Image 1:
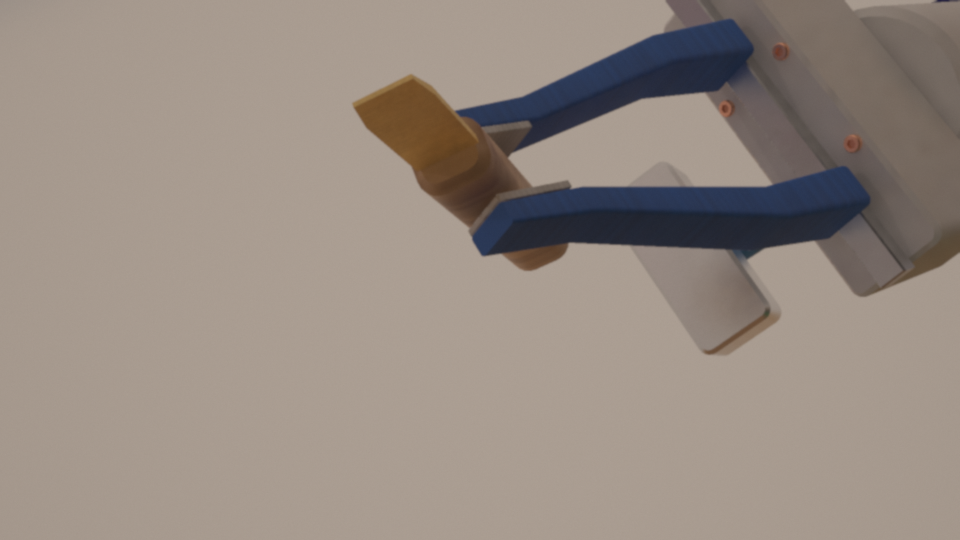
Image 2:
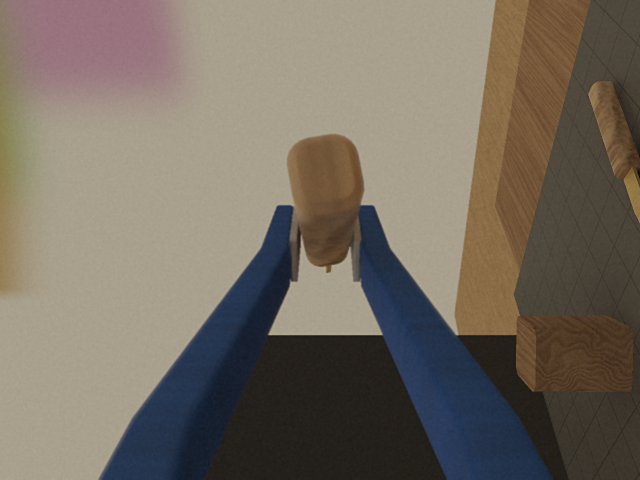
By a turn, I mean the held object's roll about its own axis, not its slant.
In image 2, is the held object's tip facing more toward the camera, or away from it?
away
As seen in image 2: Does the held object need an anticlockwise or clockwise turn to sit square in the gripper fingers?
clockwise
